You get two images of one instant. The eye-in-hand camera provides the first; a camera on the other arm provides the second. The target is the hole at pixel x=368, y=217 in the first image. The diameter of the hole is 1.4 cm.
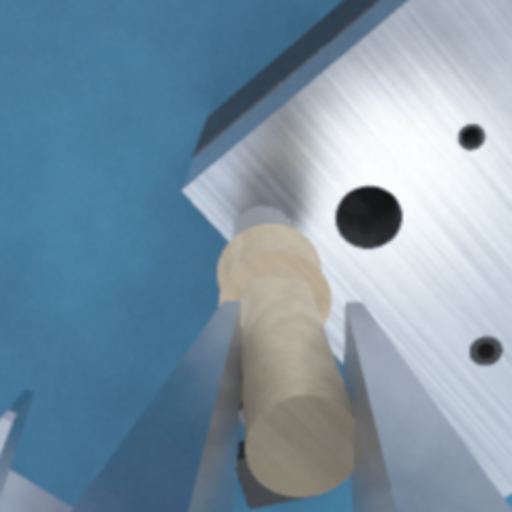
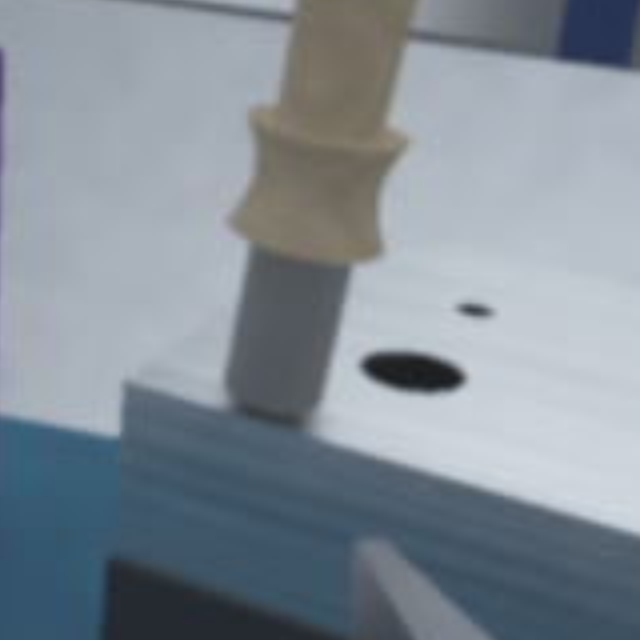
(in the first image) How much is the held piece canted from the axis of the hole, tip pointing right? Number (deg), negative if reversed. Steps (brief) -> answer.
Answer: Tip at (262, 234)
50 mm back along its center line: (282, 338)
If it were straight, that would be at (252, 339)
The difference has a component of 30.2 px right
At about 5.98 px/mm, that's 30.2 / 5.98 = 5.1 mm
Its tail end leans asin(5.1 / 50) = 6° that way, so its tip points left
Answer: -6
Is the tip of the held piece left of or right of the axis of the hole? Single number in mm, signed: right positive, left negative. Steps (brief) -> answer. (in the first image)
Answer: Tip at (262, 234), hole at (368, 217)
Gap along the axis ≈ 0.8 mm
Pushed straight in, it lands at (262, 232)
Its miss has a component of 107.4 px left
Scale that way ≈ 4.57 px/mm
Offset = 107.4 / 4.57 = 23.5 mm
Answer: -23.5
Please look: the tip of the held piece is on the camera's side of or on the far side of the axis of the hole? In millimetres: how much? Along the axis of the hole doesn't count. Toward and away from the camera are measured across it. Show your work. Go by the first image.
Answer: The first image: tip at (262, 234), hole at (368, 217)
The second image: tip at (272, 393), hole at (412, 371)
Let g be the gap along the axis, d the offset away from the first image's camera, and s the offset to the right in the first image
s ≈ -23.5 mm
In the first image it looks -1.7 mm out along the axis: 0.34 g + 0.93 d + 0.16 s = -1.7
In the second image it looks -5.5 mm out along the axis: 0.92 g - 0.32 d + 0.24 s = -5.5
Solving: g = 0.8 mm, d = 1.9 mm
Answer: far side, 1.9 mm
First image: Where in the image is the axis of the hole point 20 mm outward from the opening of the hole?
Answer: (376, 251)
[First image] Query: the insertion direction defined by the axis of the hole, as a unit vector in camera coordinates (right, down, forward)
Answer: [0.02, -0.31, 0.95]
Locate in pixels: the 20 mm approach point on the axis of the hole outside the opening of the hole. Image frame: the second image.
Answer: (433, 235)
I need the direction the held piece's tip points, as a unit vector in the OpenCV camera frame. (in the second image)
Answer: [-0.15, 0.91, 0.38]
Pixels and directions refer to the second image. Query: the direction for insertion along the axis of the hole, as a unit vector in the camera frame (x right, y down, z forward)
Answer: [-0.06, 0.91, 0.41]
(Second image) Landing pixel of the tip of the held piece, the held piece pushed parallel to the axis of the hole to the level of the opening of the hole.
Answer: (271, 398)
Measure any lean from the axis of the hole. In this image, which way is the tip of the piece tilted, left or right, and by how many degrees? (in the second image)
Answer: Left, 5 degrees
